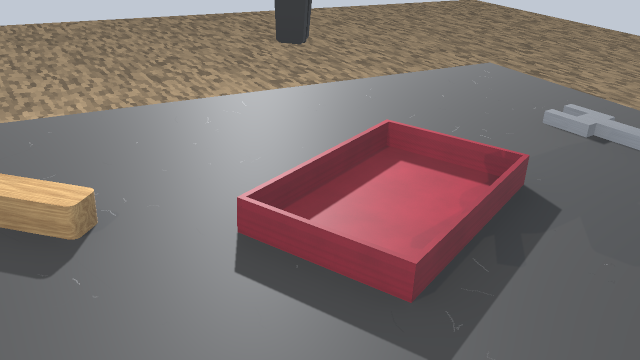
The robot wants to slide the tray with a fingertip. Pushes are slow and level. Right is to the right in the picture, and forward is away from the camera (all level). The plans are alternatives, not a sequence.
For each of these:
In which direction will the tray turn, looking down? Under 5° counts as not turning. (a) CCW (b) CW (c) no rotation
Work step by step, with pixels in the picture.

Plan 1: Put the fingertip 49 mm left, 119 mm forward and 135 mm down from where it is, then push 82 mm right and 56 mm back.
Center of mass: (395, 197)
Path: (224, 195) to (344, 239)
Looking along the push, its line passes 71 mm right of the center of mass.
Pushing on the right turns it counterclockwise.
Answer: a

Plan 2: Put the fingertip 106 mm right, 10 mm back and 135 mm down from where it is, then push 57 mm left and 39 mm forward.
Center of mass: (395, 197)
Path: (491, 317) to (374, 271)
Looking along the push, its line passes 90 mm left of the center of mass.
Pushing on the left turns it clockwise.
Answer: b

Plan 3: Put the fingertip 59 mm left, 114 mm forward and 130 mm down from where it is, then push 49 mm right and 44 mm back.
Center of mass: (395, 197)
Path: (209, 190) to (277, 224)
Looking along the push, its line passes 93 mm right of the center of mass.
Pushing on the right turns it counterclockwise.
Answer: a

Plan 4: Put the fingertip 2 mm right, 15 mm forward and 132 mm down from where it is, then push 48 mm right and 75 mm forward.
Center of mass: (395, 197)
Path: (290, 277) to (368, 216)
The line of the push goes through the center of mass.
That leaves almost no lever to turn it.
Answer: c

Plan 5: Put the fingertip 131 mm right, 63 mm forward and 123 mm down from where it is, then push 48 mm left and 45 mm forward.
Center of mass: (395, 197)
Path: (505, 229) to (418, 194)
Looking along the push, its line passes 3 mm left of the center of mass.
That leaves almost no lever to turn it.
Answer: c
